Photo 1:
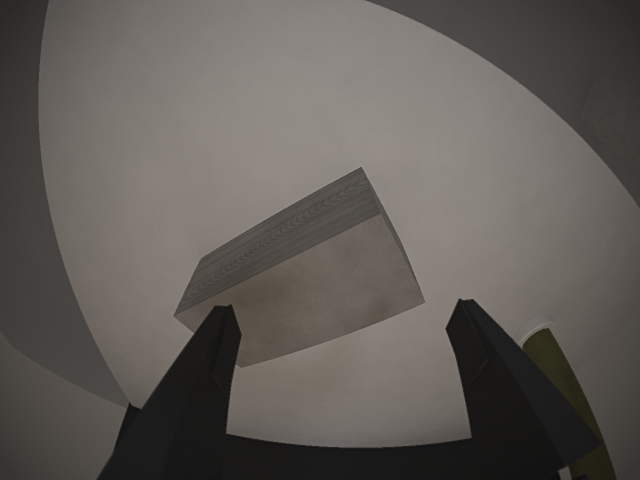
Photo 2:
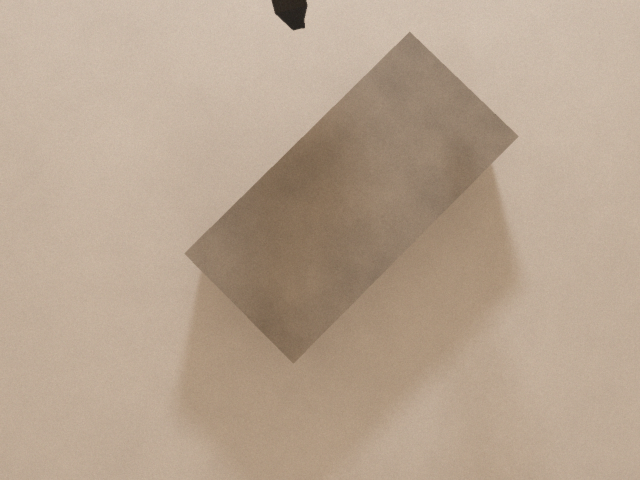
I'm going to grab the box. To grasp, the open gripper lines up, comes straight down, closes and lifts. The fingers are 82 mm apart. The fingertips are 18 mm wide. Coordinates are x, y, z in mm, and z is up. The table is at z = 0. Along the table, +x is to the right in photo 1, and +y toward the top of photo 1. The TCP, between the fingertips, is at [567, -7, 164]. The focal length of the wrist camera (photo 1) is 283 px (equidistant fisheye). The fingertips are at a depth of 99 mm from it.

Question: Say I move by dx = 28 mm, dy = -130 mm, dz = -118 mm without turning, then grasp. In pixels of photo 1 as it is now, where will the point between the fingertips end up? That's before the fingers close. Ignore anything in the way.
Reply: [357, 312]

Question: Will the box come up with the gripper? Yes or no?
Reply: No

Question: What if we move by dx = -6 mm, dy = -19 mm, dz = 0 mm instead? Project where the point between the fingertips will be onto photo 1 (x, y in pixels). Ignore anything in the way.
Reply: [331, 349]

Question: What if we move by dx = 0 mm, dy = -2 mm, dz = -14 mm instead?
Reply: [345, 297]

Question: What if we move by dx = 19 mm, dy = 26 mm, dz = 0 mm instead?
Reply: [411, 265]

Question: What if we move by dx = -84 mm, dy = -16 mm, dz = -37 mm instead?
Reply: [182, 281]

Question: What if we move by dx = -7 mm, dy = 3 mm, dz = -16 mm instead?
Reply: [328, 284]

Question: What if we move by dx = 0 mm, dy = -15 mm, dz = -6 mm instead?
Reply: [344, 333]

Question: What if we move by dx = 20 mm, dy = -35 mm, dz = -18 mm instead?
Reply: [379, 336]

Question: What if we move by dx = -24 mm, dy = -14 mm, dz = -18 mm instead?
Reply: [288, 310]
